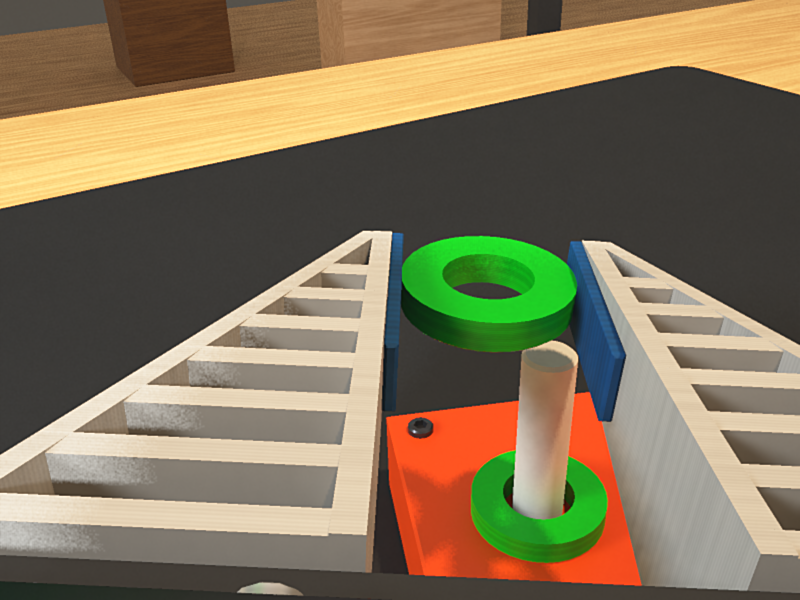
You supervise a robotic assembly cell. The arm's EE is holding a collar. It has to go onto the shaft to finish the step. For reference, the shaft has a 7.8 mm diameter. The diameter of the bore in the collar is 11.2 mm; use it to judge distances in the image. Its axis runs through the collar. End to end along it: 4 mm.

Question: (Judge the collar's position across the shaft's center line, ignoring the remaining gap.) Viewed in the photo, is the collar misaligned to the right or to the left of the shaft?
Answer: Left

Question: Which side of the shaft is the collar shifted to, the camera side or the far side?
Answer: The camera side, 10.0 mm.

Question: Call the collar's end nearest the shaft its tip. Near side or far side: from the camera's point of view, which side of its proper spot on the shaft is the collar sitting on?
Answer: Near side

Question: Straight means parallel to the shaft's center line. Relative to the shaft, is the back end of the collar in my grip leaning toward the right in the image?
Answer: Yes
